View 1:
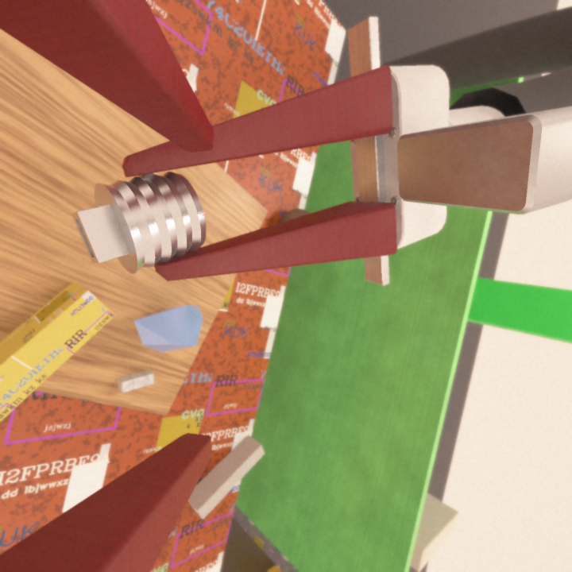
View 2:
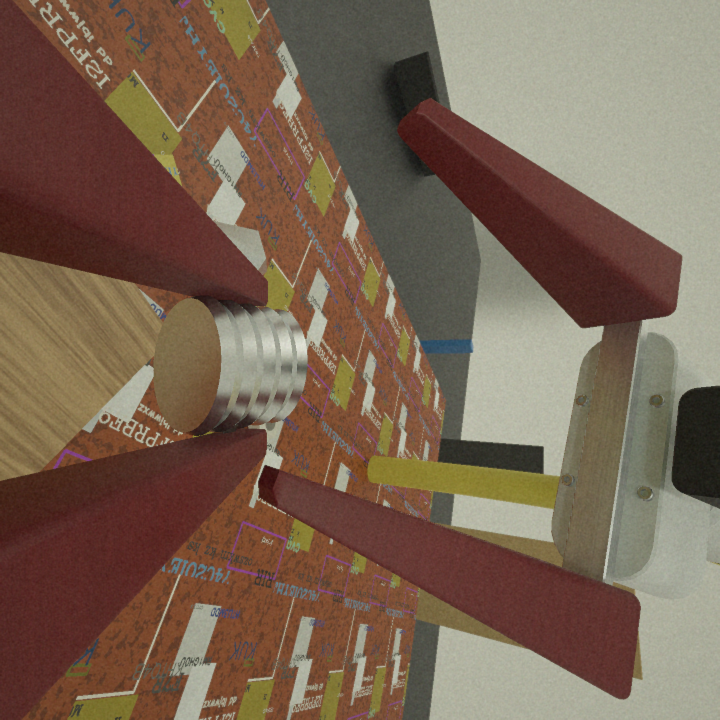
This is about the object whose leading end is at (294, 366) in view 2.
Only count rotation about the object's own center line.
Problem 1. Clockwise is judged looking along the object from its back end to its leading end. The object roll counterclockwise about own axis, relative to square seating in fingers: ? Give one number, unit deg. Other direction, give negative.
-6.8
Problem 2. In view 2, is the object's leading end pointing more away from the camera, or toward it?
away
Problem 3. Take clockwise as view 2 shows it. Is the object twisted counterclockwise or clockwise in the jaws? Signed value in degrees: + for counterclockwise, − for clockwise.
-6.8
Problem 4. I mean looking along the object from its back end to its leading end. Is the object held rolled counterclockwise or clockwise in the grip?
clockwise
